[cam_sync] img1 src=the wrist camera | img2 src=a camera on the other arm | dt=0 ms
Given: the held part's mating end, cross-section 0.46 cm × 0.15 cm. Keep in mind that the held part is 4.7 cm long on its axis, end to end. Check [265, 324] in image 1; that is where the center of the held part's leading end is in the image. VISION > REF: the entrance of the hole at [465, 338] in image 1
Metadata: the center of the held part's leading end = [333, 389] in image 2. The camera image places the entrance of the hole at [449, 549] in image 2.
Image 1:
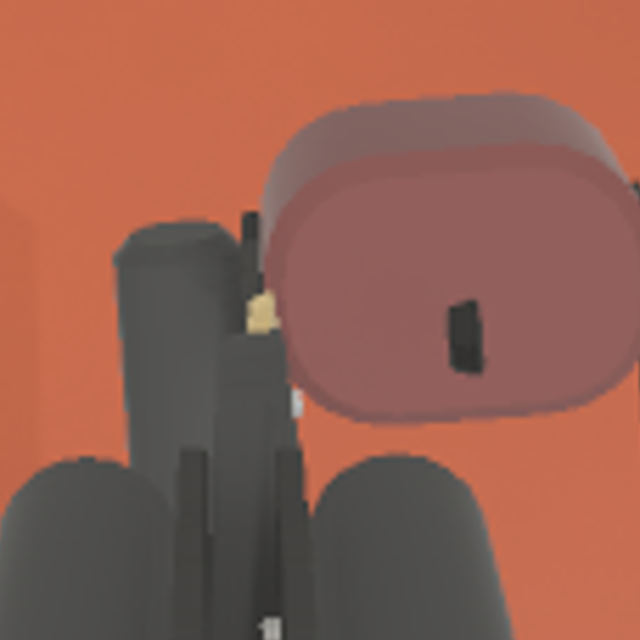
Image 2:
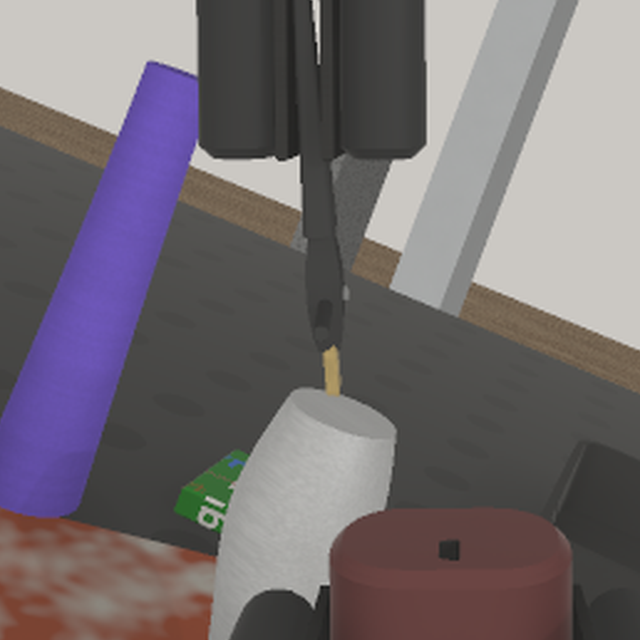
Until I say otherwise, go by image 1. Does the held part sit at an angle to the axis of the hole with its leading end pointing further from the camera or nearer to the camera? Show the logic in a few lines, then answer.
If it were straight, the held part would be seen about 19° from end-on
It's seen about 24° from end-on
Its back end leans 24 - 19 = 5° further from the camera, so its leading end points nearer to the camera
Answer: nearer

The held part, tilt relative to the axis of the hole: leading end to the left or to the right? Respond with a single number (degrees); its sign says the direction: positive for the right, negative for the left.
4

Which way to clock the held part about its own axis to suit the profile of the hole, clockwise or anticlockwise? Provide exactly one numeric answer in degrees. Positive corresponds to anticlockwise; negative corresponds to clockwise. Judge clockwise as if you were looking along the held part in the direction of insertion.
-3

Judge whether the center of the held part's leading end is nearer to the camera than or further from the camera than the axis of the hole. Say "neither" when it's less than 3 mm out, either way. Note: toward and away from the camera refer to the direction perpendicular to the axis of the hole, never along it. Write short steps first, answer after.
Image 1: leading end at [265, 324], hole at [465, 338]
Image 2: leading end at [333, 389], hole at [449, 549]
Let g be the gap along the axis, d the offset away from image 1's camera, and s the offset to the right in image 1
s ≈ -12.9 mm
In image 1 it looks -3.9 mm out along the axis: 0.33 g + 0.94 d + 0.1 s = -3.9
In image 2 it looks 17.7 mm out along the axis: 0.91 g - 0.41 d + 0.03 s = 17.7
Solving: g = 16.1 mm, d = -8.4 mm
Answer: nearer

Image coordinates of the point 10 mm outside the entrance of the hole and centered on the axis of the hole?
[479, 389]

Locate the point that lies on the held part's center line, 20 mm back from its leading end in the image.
[252, 475]

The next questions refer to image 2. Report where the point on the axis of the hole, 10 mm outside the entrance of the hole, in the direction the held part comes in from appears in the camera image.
[449, 462]

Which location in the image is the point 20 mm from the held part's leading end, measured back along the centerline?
[320, 224]

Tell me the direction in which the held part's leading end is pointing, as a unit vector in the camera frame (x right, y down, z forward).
[0.06, 0.99, 0.16]

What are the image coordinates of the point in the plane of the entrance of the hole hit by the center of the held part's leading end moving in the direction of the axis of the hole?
[335, 522]

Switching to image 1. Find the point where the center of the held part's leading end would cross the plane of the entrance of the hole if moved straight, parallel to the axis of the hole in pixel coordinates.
[262, 248]

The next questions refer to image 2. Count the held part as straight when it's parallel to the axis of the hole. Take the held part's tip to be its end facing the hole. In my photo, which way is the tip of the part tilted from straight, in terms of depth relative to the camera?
Away from the camera

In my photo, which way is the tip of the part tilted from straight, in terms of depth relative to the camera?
Away from the camera
